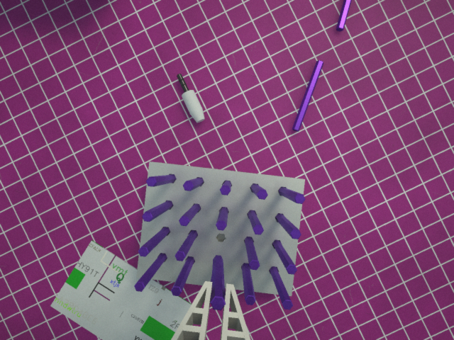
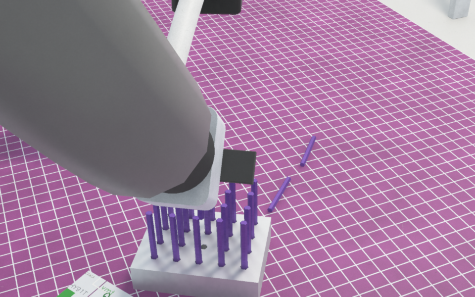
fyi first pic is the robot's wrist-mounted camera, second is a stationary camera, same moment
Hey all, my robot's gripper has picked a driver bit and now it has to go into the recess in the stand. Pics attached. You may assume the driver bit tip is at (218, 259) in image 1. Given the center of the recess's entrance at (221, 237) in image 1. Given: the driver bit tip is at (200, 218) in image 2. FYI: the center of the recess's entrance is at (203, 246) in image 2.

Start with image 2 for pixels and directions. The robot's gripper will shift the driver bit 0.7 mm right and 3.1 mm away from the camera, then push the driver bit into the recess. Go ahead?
Not yet. Swing the driver bit's rear end 3 degrees left, pivoting on its leading end. Then make that move, and slide it straight in.
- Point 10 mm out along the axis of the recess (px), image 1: (220, 242)
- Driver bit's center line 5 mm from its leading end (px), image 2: (200, 212)
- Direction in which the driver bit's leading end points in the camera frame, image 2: [-0.03, 0.84, 0.55]
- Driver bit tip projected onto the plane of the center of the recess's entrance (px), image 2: (202, 249)
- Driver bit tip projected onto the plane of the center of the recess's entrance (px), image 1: (220, 243)
